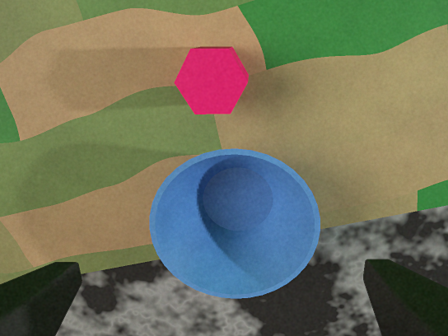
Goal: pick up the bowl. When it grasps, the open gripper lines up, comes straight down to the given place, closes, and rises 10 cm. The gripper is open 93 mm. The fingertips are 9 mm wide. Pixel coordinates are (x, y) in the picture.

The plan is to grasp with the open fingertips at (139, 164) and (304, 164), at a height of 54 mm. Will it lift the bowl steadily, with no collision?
No
